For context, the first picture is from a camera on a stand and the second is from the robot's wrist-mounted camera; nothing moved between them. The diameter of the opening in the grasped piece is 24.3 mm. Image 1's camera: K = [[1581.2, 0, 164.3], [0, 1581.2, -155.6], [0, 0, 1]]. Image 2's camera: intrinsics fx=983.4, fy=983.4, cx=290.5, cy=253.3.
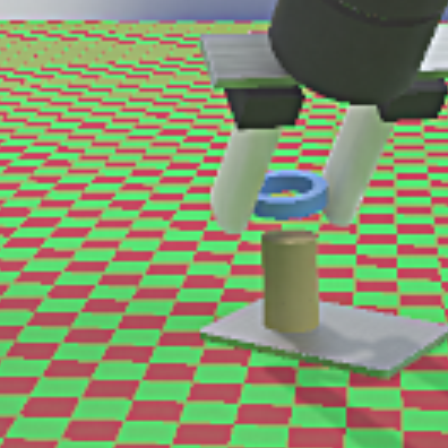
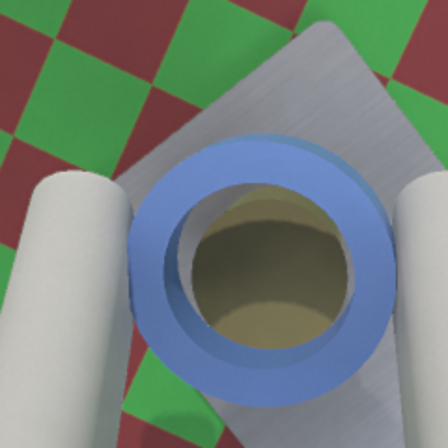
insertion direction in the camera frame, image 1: [0.02, 1.00, 0.02]
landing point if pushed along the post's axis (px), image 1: (286, 233)
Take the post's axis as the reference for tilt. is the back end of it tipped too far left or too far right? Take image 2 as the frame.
left
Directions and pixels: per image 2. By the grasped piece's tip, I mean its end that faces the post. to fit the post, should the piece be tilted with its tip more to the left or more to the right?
left
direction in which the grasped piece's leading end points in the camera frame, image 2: [0.12, -0.24, 0.96]
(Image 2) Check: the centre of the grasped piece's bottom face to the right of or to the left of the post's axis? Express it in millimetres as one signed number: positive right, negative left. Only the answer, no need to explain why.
0
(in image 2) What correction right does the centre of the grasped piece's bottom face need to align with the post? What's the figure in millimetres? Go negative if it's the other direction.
0
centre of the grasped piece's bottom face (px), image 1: (286, 203)
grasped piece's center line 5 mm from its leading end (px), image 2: (261, 272)
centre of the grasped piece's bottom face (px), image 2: (267, 262)
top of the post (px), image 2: (269, 277)
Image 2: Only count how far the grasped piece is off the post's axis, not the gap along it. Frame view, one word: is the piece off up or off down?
up
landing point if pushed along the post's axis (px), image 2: (271, 251)
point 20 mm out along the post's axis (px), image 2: (262, 301)
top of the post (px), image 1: (289, 235)
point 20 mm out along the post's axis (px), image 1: (288, 187)
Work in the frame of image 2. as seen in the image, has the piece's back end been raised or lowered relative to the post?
it's been lowered.
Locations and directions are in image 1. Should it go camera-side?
Yes.
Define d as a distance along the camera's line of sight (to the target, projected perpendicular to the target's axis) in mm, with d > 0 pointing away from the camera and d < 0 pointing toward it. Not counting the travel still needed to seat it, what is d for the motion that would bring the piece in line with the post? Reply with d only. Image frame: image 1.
-4
